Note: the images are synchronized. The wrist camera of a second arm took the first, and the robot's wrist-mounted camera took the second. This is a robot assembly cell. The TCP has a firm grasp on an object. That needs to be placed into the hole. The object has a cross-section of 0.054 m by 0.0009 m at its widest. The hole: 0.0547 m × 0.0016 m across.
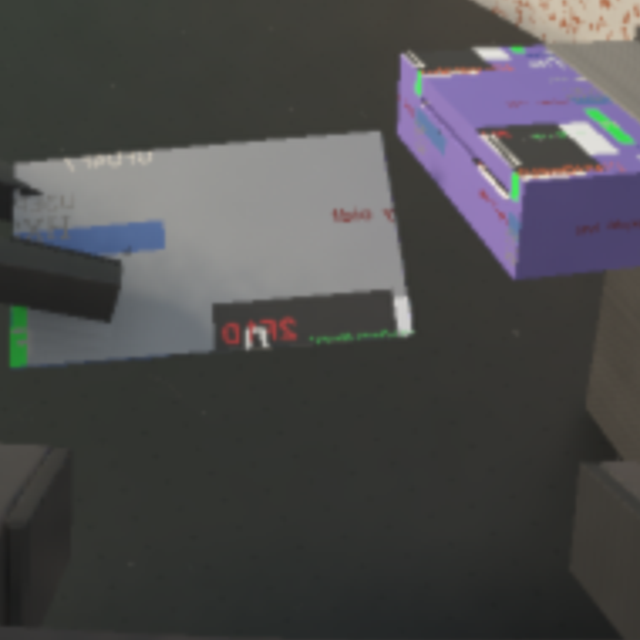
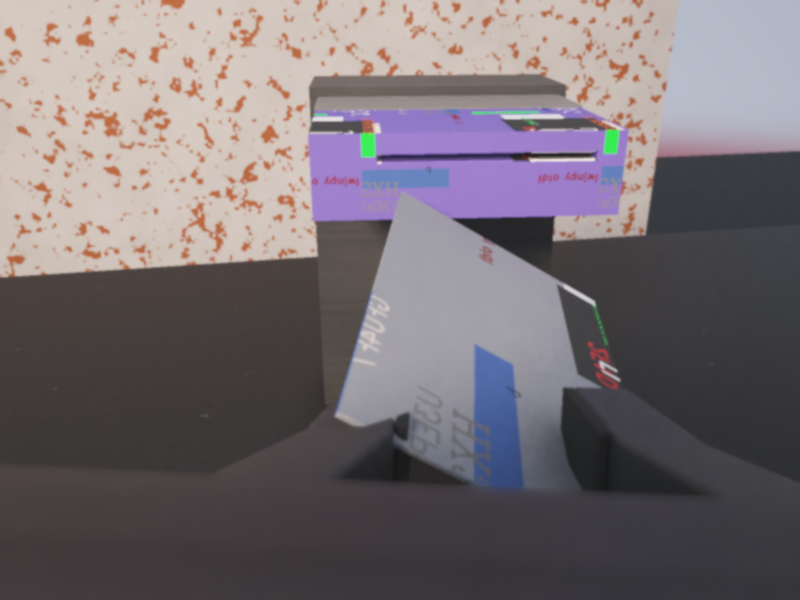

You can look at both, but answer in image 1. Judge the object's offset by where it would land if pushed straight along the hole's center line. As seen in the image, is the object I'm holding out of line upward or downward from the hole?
downward
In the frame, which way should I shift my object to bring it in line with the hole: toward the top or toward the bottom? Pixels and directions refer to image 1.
top
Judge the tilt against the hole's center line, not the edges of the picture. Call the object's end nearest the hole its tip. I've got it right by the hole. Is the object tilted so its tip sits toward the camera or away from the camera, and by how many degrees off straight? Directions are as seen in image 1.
Tip toward the camera, 10°
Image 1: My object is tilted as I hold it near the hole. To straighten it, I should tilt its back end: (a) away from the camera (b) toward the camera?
b
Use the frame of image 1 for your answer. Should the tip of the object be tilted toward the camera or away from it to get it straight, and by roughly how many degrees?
Away from the camera, 10°
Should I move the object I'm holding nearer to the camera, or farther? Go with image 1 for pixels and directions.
I should move it nearer.
